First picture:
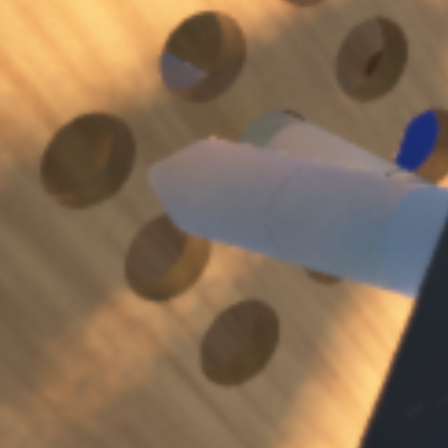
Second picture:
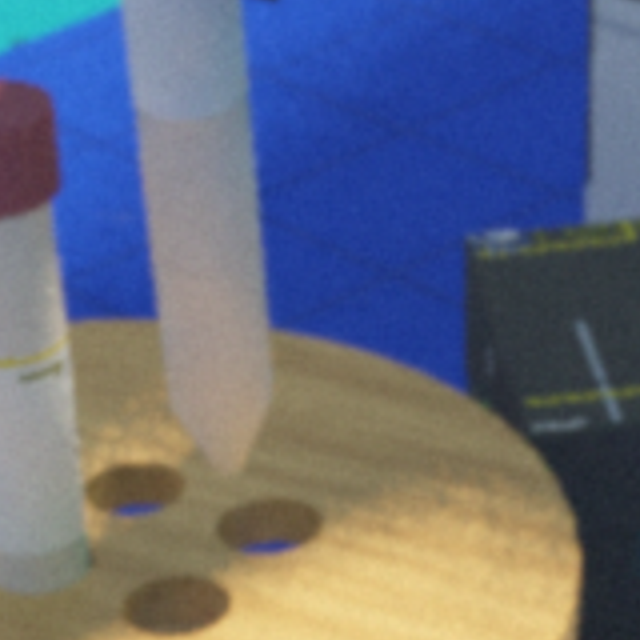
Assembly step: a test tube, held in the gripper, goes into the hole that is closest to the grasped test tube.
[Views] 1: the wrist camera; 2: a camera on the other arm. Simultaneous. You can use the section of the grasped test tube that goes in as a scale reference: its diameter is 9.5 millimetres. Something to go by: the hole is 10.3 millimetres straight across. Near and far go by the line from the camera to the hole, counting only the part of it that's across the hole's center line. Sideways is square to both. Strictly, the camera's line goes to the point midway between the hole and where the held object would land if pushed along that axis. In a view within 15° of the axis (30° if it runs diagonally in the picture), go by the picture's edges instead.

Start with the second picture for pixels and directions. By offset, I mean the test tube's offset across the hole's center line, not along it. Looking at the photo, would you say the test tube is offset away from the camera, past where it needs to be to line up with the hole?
No
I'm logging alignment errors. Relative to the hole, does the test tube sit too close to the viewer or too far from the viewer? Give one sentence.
It sits too close to the viewer.
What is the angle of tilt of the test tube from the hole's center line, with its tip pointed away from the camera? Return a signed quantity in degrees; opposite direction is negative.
9
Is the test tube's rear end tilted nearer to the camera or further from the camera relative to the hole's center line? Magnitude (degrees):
Nearer, 9 degrees
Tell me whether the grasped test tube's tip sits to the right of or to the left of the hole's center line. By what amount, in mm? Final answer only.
Left, 3.5 mm
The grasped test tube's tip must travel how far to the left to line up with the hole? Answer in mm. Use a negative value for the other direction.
-3.5
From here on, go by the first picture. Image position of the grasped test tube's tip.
(158, 174)
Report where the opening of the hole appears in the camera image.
(89, 160)
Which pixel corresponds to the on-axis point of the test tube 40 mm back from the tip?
(420, 240)
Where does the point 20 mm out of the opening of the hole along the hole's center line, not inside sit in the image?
(188, 222)
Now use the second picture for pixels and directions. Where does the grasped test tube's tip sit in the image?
(228, 467)
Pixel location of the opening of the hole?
(269, 525)
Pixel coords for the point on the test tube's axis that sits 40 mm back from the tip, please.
(190, 94)
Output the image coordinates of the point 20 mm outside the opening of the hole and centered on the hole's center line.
(257, 336)
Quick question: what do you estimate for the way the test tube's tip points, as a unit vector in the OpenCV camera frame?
[0.12, 0.66, 0.74]
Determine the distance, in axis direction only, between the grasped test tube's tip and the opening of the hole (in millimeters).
7.4 mm
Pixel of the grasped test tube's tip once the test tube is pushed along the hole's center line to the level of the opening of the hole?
(233, 535)
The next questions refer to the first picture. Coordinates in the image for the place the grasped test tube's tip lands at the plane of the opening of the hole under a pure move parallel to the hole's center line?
(123, 153)
